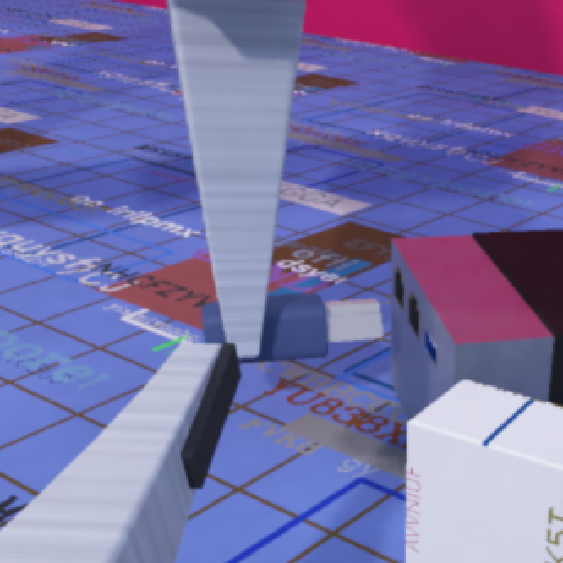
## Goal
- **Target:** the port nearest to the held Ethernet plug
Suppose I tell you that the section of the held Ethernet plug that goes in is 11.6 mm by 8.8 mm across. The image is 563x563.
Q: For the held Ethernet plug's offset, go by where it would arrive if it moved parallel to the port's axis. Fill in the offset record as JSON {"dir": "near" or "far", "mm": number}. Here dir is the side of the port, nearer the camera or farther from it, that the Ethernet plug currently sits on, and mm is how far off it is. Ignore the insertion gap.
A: {"dir": "far", "mm": 6}
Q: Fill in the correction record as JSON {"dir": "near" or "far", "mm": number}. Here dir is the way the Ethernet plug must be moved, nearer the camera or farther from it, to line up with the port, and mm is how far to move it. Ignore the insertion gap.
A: {"dir": "near", "mm": 6}
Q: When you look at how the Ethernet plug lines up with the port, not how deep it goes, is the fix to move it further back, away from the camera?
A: No
